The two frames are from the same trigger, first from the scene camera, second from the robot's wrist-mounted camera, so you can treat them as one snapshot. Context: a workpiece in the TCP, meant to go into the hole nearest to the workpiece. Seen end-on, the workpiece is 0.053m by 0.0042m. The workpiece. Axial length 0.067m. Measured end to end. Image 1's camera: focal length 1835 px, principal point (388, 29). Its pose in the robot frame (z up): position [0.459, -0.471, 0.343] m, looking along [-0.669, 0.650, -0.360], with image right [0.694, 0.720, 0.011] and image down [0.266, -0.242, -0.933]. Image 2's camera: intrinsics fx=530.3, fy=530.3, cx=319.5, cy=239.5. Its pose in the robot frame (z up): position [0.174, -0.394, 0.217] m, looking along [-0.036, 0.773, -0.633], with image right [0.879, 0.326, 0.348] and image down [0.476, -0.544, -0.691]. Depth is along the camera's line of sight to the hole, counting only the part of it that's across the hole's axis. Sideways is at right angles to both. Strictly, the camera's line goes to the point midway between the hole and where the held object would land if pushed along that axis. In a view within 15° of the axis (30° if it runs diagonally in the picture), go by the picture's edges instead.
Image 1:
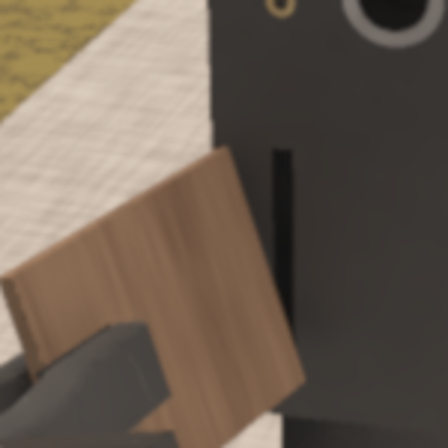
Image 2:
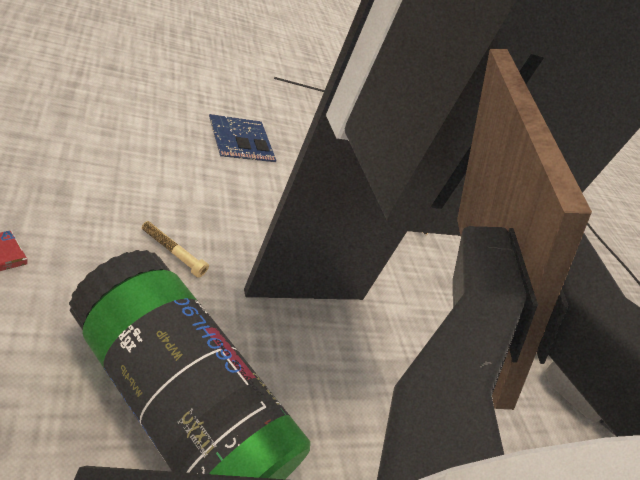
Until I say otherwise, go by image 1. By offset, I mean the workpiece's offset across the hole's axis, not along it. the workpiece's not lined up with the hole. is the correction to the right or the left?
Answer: to the right
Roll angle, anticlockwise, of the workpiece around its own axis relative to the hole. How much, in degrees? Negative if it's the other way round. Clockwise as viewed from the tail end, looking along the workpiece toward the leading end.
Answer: 21
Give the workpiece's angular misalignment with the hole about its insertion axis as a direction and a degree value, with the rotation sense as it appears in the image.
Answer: anticlockwise 21 deg
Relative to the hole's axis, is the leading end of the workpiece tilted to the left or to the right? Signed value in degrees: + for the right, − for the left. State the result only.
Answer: 19
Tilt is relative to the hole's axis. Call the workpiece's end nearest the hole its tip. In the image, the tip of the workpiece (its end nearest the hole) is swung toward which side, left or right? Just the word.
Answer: right
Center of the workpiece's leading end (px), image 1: (259, 265)
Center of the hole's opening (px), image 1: (283, 263)
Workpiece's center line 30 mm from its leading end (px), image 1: (173, 326)
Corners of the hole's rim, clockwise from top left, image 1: (271, 148), (293, 149), (295, 373), (274, 371)
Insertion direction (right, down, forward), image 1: [0.18, -0.35, 0.92]
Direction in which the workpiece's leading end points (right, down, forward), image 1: [0.51, -0.29, 0.81]
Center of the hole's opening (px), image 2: (481, 140)
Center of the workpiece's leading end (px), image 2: (479, 143)
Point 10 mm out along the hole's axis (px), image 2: (497, 162)
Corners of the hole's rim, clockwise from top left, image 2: (531, 53), (544, 57), (441, 208), (430, 207)
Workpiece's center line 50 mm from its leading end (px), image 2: (516, 266)
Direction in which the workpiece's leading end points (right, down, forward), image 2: [0.08, -0.64, 0.76]
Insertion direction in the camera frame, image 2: [-0.25, -0.72, 0.65]
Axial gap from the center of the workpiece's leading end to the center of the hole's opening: 4 mm
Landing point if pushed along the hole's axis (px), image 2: (472, 134)
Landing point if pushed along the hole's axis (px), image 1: (264, 256)
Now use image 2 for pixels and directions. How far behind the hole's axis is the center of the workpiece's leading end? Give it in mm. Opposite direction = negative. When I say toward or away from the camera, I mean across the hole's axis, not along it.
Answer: -4
